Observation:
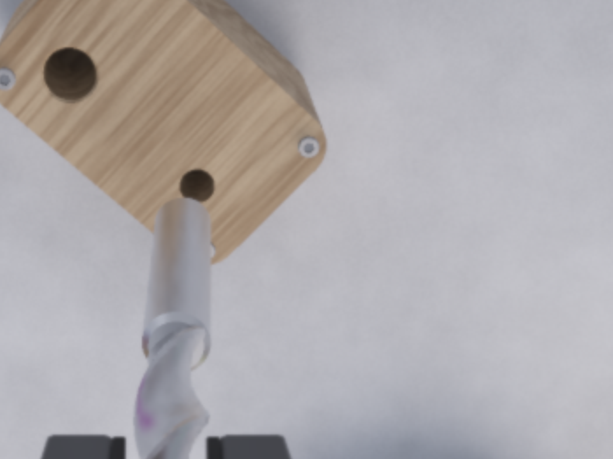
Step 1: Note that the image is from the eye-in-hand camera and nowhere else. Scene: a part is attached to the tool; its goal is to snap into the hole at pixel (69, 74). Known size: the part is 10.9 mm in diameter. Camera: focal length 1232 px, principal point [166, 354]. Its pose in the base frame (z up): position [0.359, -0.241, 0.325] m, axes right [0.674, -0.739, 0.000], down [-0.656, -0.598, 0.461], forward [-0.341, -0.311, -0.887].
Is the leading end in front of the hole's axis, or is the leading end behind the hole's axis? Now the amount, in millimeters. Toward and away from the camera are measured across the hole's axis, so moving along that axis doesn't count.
12.0 mm behind
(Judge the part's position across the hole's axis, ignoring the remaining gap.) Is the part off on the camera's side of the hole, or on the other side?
the other side
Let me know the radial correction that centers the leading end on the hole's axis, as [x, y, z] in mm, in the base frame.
[-5.9, 28.7, 0.0]
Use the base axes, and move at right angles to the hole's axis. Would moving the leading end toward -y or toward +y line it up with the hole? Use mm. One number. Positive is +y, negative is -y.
28.7
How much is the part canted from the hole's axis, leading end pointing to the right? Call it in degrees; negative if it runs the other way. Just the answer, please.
2
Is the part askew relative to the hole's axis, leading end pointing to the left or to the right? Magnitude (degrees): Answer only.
2° right
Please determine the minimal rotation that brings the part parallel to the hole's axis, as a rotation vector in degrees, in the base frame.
[1, 1, 0]
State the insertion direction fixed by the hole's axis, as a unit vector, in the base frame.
[0.00, 0.00, -1.00]
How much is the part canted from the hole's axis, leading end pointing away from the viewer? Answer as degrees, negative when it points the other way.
0
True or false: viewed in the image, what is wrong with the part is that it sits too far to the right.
True
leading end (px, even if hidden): [183, 222]
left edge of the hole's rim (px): [43, 71]
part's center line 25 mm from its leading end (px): [180, 273]
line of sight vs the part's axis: 21°
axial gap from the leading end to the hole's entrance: 53.2 mm
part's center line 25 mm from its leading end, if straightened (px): [184, 273]
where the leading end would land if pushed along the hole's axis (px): [180, 138]
